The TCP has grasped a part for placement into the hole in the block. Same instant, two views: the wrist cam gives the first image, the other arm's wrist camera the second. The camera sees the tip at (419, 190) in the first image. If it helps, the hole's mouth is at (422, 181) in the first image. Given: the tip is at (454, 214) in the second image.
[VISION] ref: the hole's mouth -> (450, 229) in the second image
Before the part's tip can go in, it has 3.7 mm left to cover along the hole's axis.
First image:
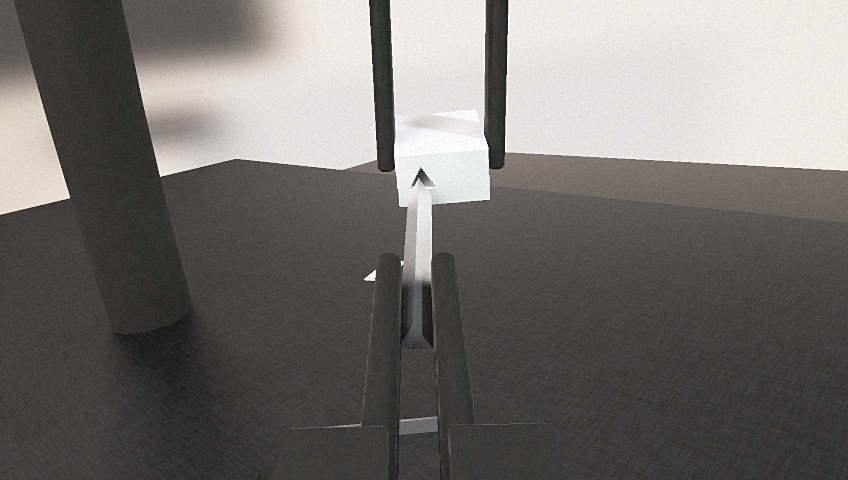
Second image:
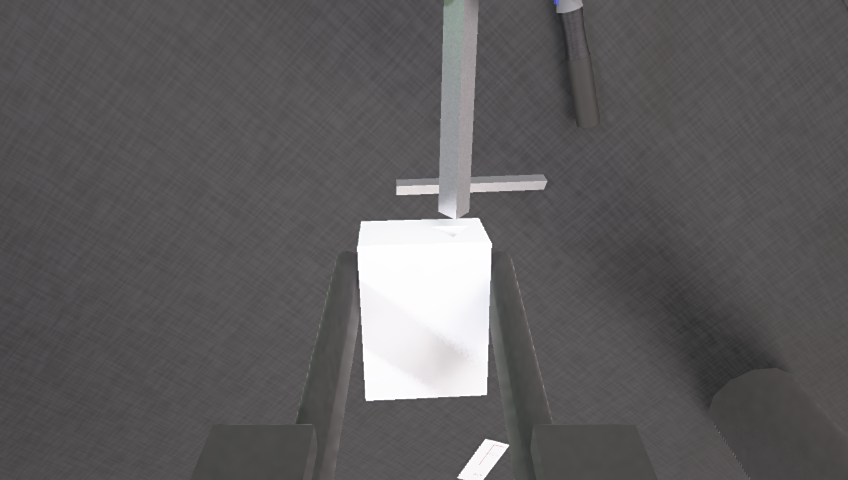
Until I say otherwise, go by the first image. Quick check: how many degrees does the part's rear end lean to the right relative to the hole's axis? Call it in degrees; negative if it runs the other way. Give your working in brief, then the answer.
Tip at (419, 190)
50 mm back along its center line: (416, 269)
If it were straight, that would be at (422, 268)
The difference has a component of 5.2 px to the left
At about 3.68 px/mm, that's 5.2 / 3.68 = 1.4 mm
Its rear end leans asin(1.4 / 50) = 2° that way, so its tip points to the right
Final answer: -2
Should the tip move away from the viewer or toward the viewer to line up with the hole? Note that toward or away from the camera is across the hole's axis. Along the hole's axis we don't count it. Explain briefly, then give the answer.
The first image: tip at (419, 190), hole at (422, 181)
The second image: tip at (454, 214), hole at (450, 229)
Let g be the gap along the axis, d the offset away from the first image's camera, and s the offset to the right in the first image
s ≈ -1.0 mm
In the first image it looks 3.1 mm out along the axis: 0.41 g + 0.91 d + 0.01 s = 3.1
In the second image it looks 4.1 mm out along the axis: 0.95 g + 0.32 d - 0.02 s = 4.1
Solving: g = 3.7 mm, d = 1.7 mm
Final answer: Toward
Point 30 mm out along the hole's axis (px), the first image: (423, 221)
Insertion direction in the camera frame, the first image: [-0.02, -0.50, 0.86]
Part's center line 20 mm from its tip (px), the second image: (457, 137)
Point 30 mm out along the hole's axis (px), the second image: (451, 112)
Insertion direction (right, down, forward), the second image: [0.01, 0.94, 0.34]
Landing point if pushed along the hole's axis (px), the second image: (454, 227)
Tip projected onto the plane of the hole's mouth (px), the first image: (419, 185)
